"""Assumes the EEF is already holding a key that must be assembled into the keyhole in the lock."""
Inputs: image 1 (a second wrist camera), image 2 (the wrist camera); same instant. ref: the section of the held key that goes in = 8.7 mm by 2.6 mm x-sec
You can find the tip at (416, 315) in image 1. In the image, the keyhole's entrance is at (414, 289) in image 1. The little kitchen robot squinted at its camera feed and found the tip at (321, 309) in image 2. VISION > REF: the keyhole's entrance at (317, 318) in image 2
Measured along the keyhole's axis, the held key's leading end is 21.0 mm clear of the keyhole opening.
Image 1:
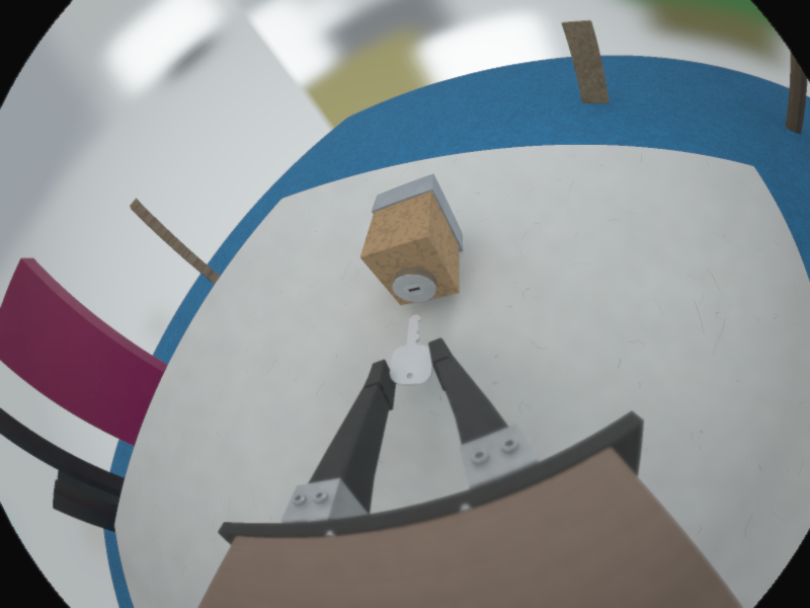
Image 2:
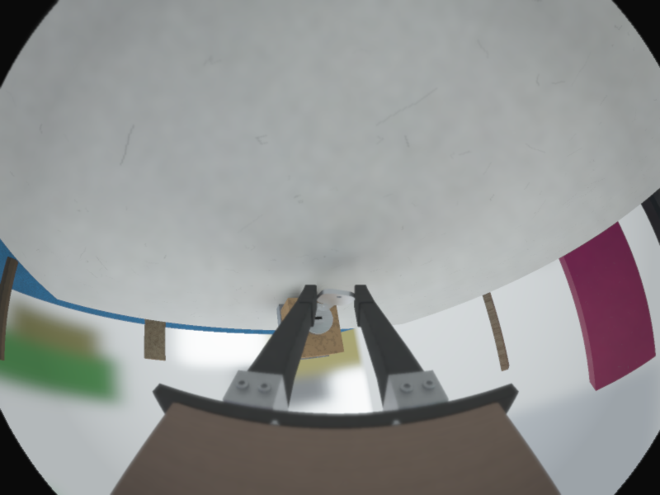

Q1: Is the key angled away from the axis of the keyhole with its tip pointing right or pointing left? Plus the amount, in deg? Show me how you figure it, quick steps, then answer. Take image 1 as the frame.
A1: Tip at (416, 315)
50 mm back along its center line: (409, 384)
If it were straight, that would be at (409, 384)
The difference has a component of 0.9 px right
At about 1.65 px/mm, that's 0.9 / 1.65 = 0.5 mm
Its tail end leans asin(0.5 / 50) = 1° that way, so its tip points left
Final answer: 1 degree left
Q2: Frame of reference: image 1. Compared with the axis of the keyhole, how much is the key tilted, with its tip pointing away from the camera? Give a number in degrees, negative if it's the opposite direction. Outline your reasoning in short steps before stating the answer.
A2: Tip at (416, 315)
50 mm back along its center line: (409, 384)
If it were straight, that would be at (409, 384)
The difference has a component of 0.2 px towards the camera
At about 0.53 px/mm, that's 0.2 / 0.53 = 0.4 mm
Its tail end leans asin(0.4 / 50) = 0° that way
Final answer: 0
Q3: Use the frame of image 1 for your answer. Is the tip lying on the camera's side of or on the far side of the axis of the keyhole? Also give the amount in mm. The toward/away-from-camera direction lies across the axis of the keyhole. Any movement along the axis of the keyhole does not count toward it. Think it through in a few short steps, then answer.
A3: Image 1: tip at (416, 315), keyhole at (414, 289)
Image 2: tip at (321, 309), keyhole at (317, 318)
Let g be the gap along the axis, d the offset away from image 1's camera, and s the offset to the right in image 1
s ≈ 3.3 mm
In image 1 it looks 18.1 mm out along the axis: 0.79 g + 0.62 d - 0.01 s = 18.1
In image 2 it looks 7.8 mm out along the axis: 0.35 g + 0.81 d - 0.47 s = 7.8
Solving: g = 21.0 mm, d = 2.5 mm
Final answer: 2.5 mm to the far side
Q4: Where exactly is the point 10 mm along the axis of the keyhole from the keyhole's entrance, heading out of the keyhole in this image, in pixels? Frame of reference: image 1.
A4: (412, 300)
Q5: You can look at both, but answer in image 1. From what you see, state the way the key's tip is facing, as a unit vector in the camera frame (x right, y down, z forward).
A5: [0.08, -0.81, 0.58]
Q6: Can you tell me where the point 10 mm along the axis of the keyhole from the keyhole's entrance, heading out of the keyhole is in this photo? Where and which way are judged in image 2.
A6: (320, 315)
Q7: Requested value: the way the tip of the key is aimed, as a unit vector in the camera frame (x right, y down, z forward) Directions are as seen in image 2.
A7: [-0.34, 0.47, 0.82]
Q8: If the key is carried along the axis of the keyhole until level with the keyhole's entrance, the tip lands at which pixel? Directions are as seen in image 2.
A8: (315, 314)
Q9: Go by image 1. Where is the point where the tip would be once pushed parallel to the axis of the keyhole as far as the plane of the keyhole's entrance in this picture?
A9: (418, 292)
